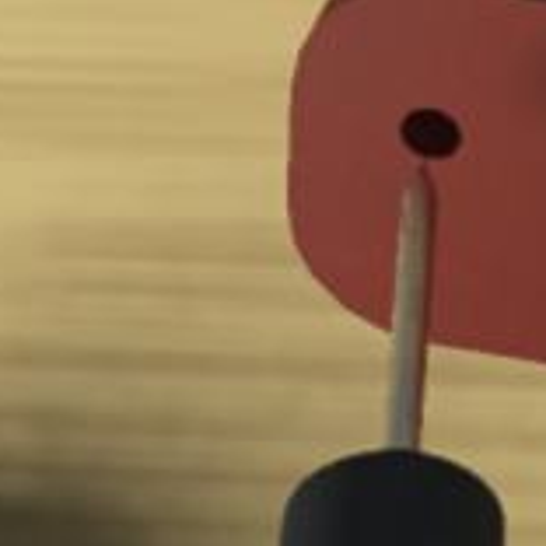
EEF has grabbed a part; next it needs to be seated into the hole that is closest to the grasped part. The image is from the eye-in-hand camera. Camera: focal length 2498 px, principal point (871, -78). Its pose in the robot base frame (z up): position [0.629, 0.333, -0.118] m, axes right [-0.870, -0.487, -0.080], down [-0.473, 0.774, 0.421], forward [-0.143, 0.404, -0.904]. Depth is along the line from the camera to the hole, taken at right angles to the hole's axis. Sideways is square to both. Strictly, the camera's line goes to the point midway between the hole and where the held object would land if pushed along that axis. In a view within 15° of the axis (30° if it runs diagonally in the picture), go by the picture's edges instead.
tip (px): (423, 164)
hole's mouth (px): (430, 134)
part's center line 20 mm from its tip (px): (401, 444)
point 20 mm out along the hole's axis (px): (329, 366)
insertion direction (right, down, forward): [0.09, -0.49, 0.87]
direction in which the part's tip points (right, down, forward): [-0.09, -0.57, 0.82]
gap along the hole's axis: 5.5 mm
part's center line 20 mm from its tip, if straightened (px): (316, 413)
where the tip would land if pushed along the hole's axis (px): (448, 106)

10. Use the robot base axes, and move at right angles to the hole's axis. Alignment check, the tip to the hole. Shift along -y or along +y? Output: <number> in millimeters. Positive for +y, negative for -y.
+2.2

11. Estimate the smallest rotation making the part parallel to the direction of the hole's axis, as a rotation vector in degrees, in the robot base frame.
[0, 12, -1]

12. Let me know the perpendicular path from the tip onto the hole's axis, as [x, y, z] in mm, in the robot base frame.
[0.1, 2.2, -0.2]

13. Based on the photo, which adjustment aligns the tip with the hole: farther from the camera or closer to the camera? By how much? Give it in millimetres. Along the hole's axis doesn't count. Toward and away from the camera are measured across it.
farther, 2.2 mm

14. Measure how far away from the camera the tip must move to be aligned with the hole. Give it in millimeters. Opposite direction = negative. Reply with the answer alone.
+2.2

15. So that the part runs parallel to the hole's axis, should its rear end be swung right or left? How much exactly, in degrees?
left, 12°

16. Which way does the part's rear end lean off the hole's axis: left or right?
right
